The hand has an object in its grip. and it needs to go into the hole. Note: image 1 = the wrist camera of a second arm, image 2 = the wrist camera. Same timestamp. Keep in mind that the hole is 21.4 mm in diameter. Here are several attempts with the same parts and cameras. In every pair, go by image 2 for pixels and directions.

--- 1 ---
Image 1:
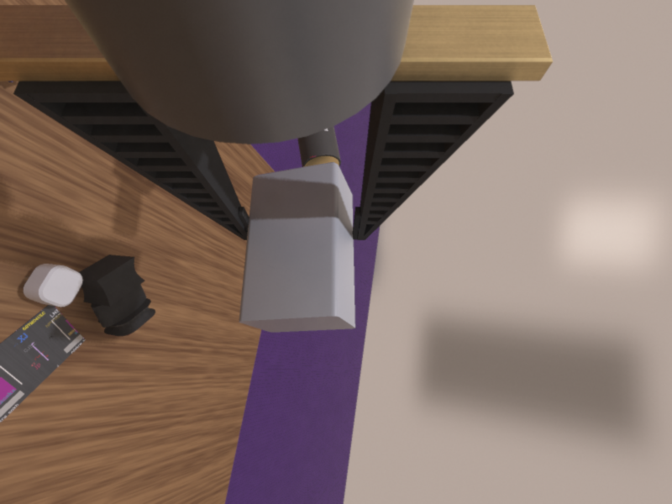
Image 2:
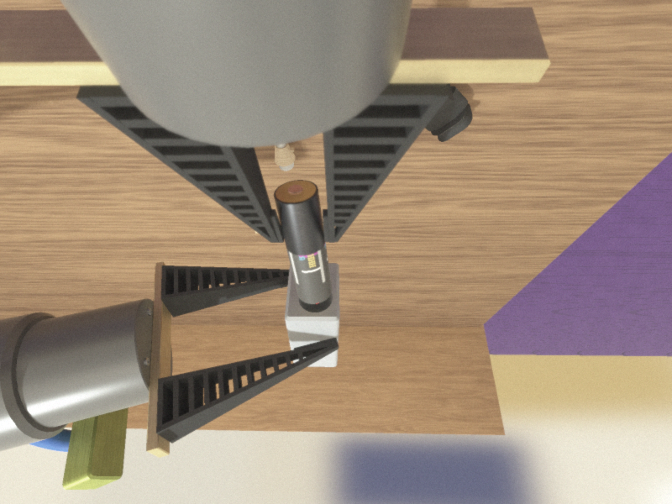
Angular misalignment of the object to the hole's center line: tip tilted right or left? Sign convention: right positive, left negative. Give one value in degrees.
5
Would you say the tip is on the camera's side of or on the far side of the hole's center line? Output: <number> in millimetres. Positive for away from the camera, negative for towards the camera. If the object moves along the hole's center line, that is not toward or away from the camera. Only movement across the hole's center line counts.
-1.8
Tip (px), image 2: [314, 290]

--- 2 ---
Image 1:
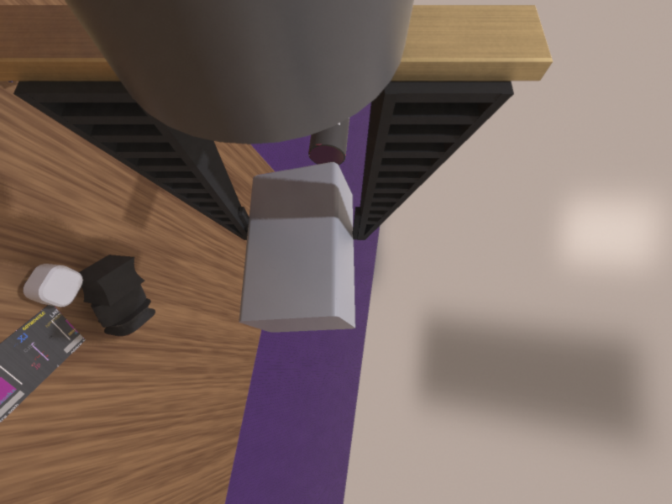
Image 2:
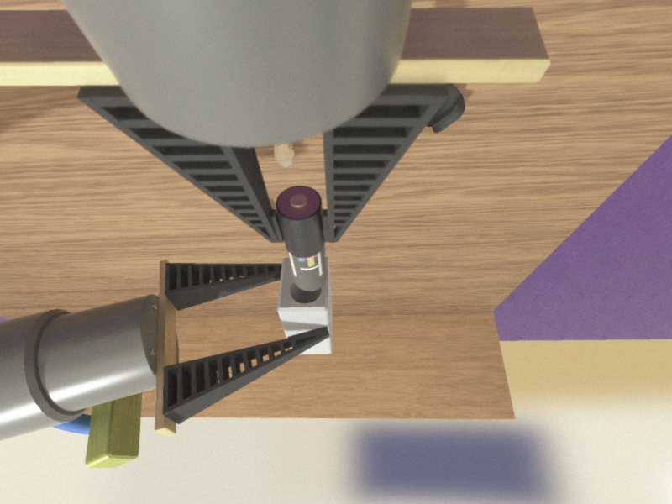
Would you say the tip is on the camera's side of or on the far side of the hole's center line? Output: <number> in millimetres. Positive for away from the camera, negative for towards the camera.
-3.8
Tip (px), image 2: [310, 276]

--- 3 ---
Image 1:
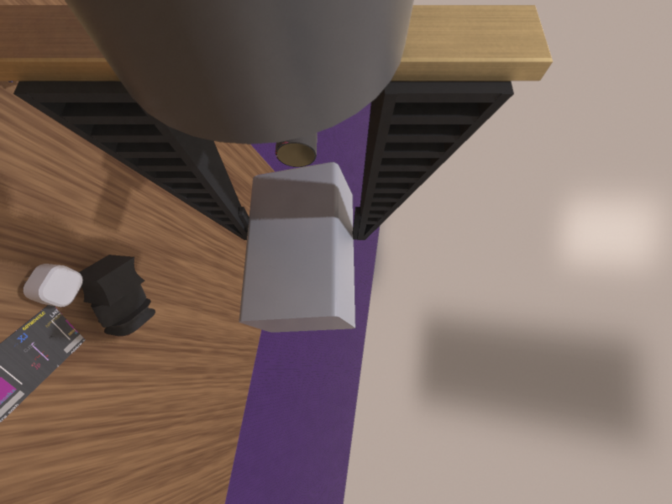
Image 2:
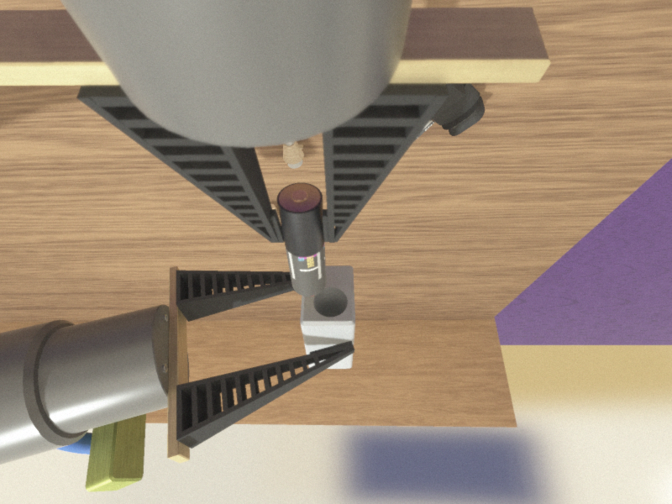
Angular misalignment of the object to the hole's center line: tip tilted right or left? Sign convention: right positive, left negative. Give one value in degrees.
0
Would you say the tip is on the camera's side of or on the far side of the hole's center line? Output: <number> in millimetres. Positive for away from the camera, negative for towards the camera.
9.1
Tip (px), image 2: [309, 282]

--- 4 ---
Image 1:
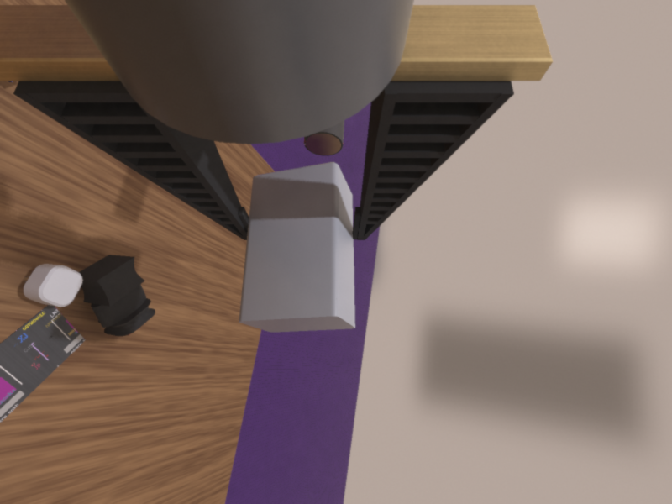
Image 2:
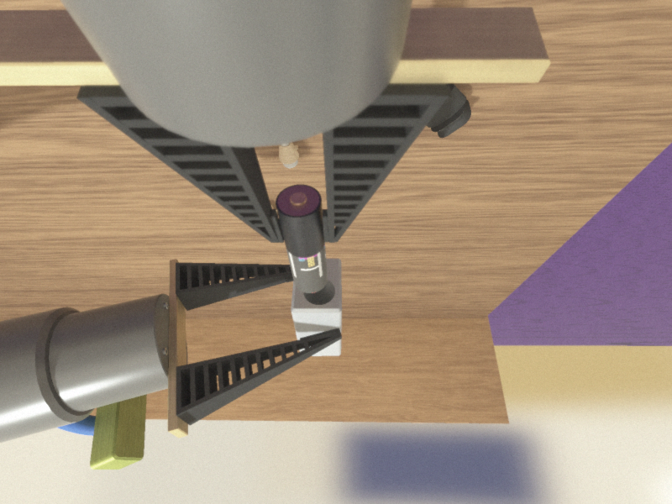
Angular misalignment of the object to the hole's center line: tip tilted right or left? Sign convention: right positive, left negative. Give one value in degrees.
1
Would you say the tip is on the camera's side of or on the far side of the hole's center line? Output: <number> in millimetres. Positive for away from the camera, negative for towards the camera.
-3.4
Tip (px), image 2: [310, 278]

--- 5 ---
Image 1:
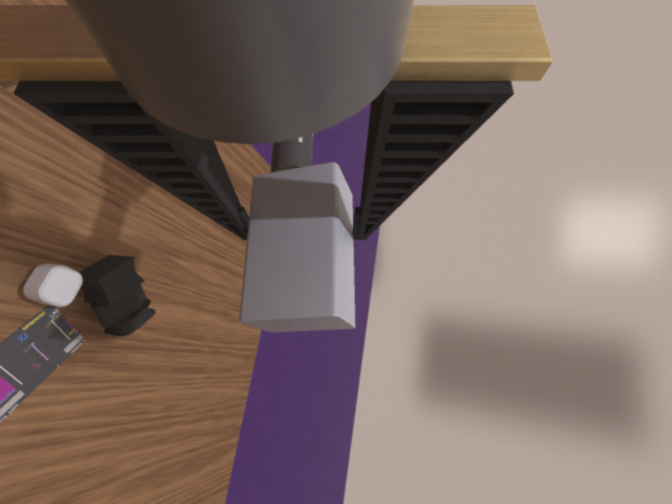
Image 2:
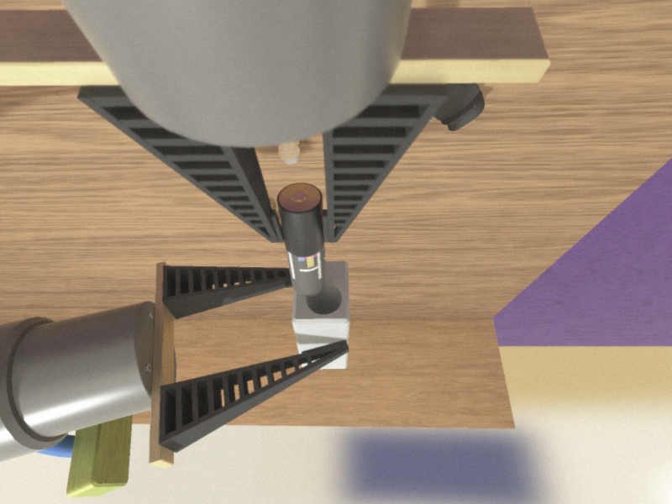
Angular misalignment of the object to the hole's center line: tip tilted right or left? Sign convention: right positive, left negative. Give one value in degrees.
0
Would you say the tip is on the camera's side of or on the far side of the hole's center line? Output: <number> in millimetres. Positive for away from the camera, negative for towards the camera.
12.5
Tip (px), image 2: [309, 282]

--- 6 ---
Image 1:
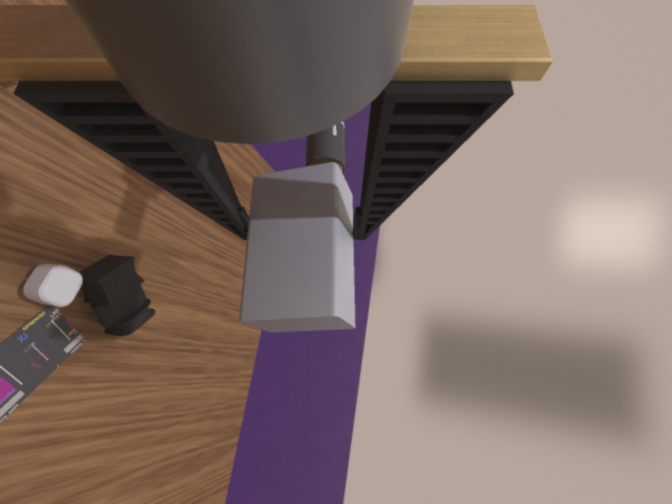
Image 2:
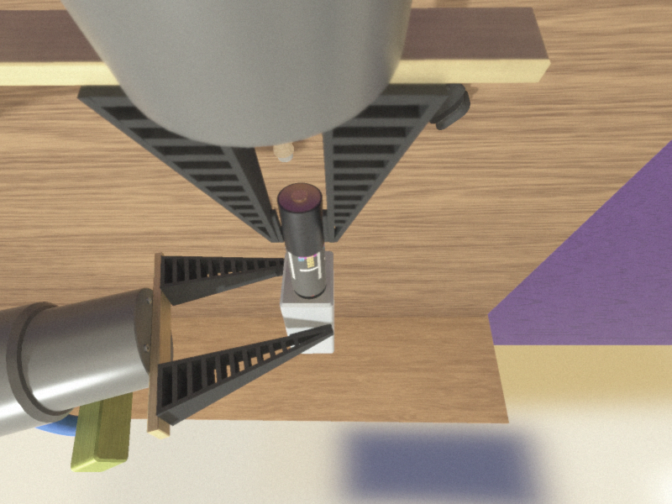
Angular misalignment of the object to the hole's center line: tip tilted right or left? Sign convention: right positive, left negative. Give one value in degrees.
0
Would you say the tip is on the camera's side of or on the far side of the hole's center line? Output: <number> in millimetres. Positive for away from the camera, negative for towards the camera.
-3.6
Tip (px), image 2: [309, 282]
